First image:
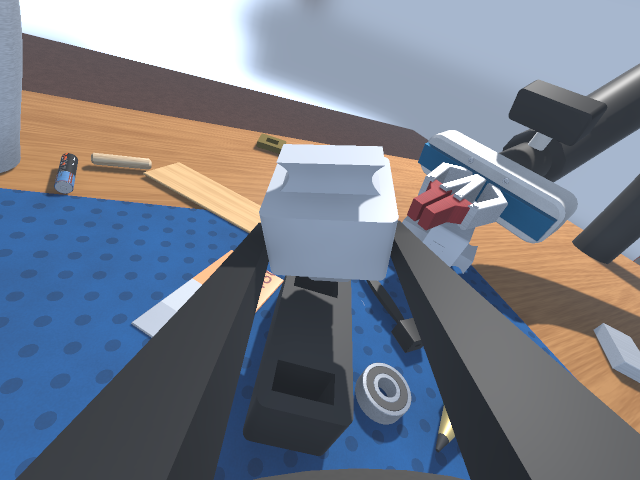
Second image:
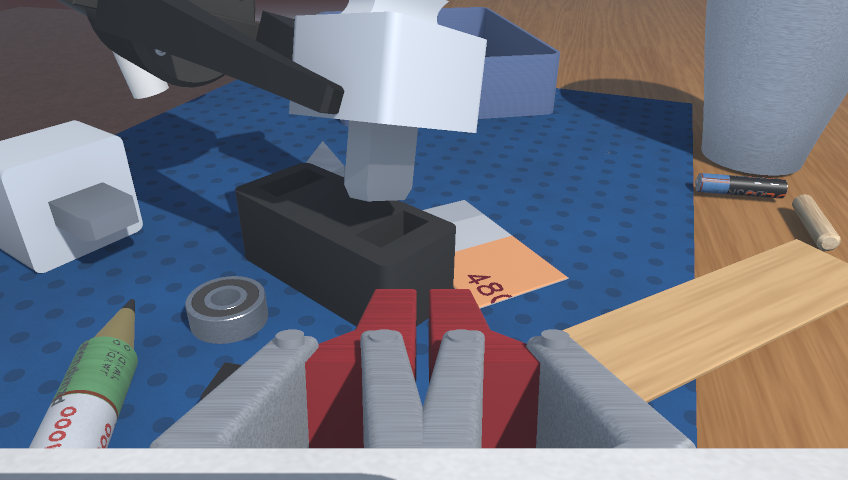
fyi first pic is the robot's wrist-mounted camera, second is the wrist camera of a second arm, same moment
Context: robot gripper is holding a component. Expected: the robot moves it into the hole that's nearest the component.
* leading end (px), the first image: (330, 274)
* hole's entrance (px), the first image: (316, 283)
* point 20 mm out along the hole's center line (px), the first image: (327, 259)
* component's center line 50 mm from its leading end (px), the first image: (330, 202)
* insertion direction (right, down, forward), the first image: [-0.31, 0.77, 0.56]
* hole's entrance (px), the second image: (392, 228)
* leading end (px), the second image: (377, 198)
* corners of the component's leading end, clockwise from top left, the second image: (349, 197), (386, 196), (404, 199), (367, 201)
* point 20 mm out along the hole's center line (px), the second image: (392, 179)
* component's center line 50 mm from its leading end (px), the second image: (390, 58)
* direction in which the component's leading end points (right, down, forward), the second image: [-0.10, 0.98, 0.18]
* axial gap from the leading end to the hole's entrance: 12.7 mm
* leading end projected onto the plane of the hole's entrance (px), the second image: (378, 228)
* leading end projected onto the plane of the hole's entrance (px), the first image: (322, 289)

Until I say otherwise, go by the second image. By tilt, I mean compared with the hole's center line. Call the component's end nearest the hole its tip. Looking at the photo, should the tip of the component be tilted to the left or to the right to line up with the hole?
To the right.

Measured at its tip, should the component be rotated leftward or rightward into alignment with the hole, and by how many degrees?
Rightward, 6°

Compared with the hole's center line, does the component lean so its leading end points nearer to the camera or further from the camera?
nearer

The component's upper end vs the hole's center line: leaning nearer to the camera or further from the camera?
further

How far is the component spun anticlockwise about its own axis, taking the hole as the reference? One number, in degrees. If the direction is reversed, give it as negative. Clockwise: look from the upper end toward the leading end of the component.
+1

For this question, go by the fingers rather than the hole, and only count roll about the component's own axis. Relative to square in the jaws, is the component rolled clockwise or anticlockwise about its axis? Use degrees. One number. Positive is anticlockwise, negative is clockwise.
-5
